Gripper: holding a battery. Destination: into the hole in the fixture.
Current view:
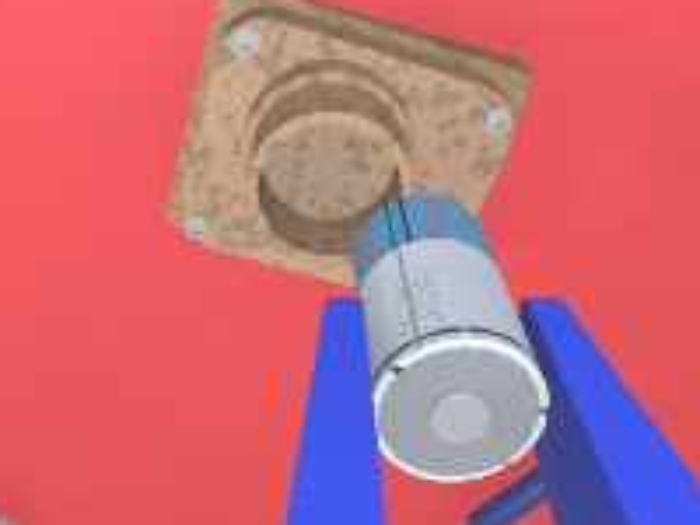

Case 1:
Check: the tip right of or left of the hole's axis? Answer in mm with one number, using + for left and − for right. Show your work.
Tip at (419, 255), hole at (329, 193)
Gap along the axis ≈ 1.8 mm
Pushed straight in, it lands at (418, 250)
Its miss has a component of 80.3 px right
Scale that way ≈ 5.23 px/mm
Offset = 80.3 / 5.23 = 15.4 mm
=> -15.4
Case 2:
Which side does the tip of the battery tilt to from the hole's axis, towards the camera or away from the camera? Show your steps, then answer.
Tip at (419, 255)
50 mm back along its center line: (459, 415)
If it were straight, that would be at (454, 424)
The difference has a component of 8.4 px towards the camera
At about 5.26 px/mm, that's 8.4 / 5.26 = 1.6 mm
Its tail end leans asin(1.6 / 50) = 2° that way, so its tip points away from the camera
=> Away
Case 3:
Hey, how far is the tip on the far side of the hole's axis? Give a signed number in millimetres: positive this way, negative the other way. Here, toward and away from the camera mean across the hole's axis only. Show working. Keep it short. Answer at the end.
Tip at (419, 255), hole at (329, 193)
Gap along the axis ≈ 1.8 mm
Pushed straight in, it lands at (418, 250)
Its miss has a component of 69.1 px away from the camera
Scale that way ≈ 4.65 px/mm
Offset = 69.1 / 4.65 = 14.9 mm
=> 14.9
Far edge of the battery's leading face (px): (424, 311)
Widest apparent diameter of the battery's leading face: 135 px
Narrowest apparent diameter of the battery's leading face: 117 px
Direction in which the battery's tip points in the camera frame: [-0.01, -0.52, 0.85]
